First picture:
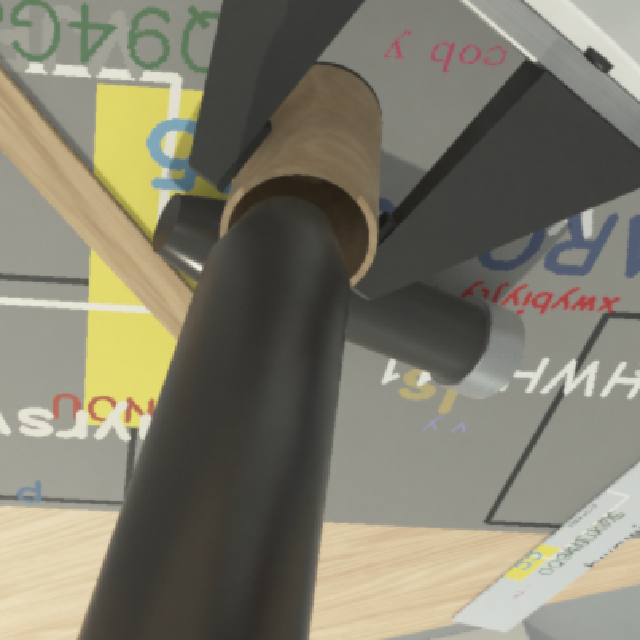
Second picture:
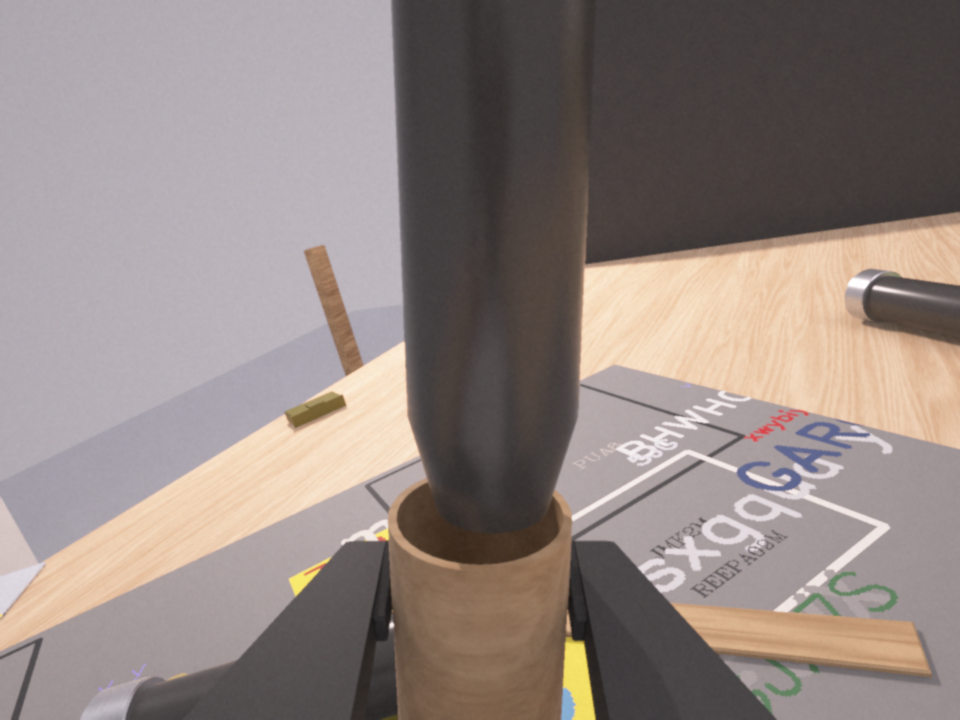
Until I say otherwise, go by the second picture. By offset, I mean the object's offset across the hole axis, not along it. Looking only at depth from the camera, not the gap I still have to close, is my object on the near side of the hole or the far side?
It's on the far side.

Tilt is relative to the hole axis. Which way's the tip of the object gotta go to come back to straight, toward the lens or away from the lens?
Away

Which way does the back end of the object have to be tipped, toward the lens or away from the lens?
Toward the lens

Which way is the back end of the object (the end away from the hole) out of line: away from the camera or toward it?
Away from the camera

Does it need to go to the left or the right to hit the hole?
left
